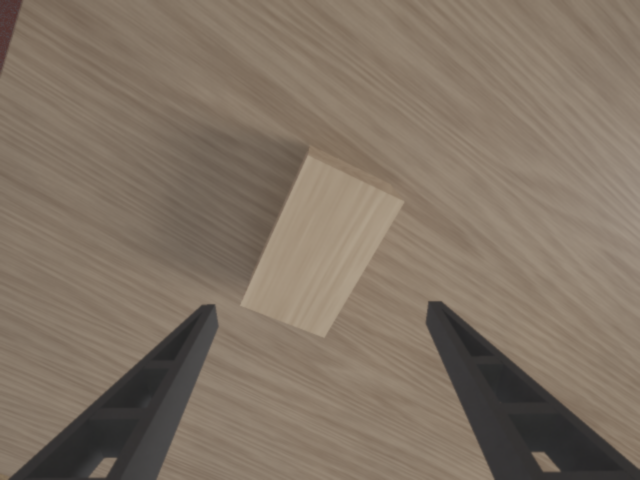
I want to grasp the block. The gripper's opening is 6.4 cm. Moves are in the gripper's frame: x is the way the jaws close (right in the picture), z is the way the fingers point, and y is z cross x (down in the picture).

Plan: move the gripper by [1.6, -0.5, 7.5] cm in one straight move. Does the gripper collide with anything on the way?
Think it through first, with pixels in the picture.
Path of the gripper's tip: [321, 313] to [352, 218]
Height above the table: 7.8 cm to 0.3 cm
After 4.9 cm, a finger hits the block at [270, 252].
Answer: Yes.
